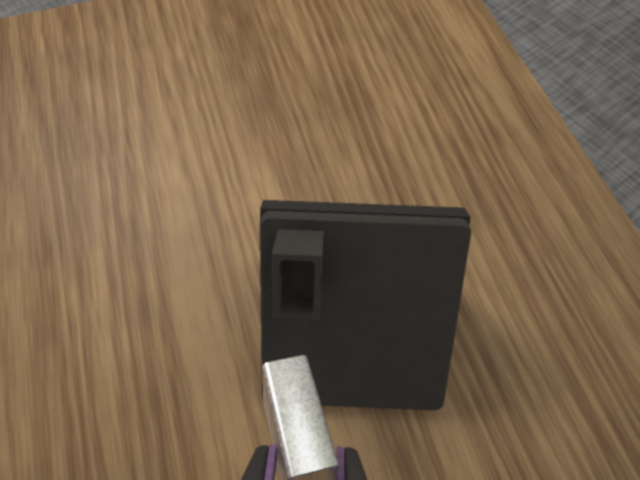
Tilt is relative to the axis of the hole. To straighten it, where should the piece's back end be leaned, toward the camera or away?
It should be leaned toward the camera.
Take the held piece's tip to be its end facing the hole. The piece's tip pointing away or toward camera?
toward
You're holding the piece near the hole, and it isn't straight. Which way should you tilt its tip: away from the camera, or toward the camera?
away
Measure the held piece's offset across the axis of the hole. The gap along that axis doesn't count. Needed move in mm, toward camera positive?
-2 mm
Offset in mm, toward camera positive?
2 mm
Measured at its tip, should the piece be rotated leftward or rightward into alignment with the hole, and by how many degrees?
Rightward, 19.5°
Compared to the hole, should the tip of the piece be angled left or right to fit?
Right.
